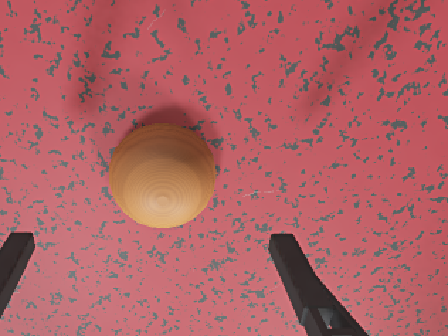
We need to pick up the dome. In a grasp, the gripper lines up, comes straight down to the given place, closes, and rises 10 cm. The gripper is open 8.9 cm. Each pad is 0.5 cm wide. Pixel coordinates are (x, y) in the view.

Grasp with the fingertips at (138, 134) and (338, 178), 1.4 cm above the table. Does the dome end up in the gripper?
No
